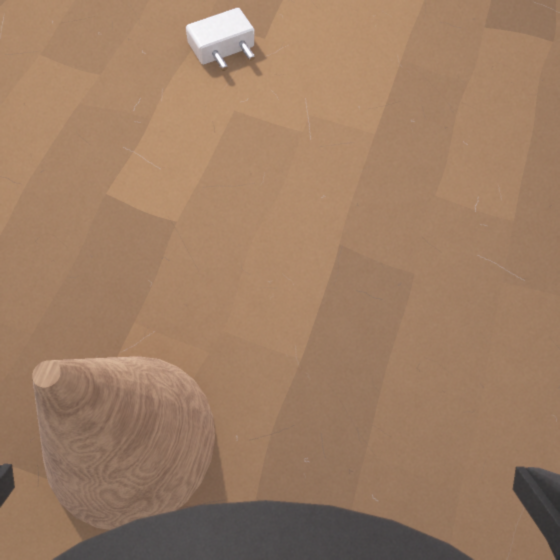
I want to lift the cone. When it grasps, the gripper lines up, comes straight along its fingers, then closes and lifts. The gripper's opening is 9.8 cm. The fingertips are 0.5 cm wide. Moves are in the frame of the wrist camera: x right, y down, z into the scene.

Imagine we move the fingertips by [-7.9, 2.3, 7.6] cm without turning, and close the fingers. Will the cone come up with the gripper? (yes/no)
no

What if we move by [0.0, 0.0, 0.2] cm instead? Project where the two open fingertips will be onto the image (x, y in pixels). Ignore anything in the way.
[18, 472] and [509, 474]
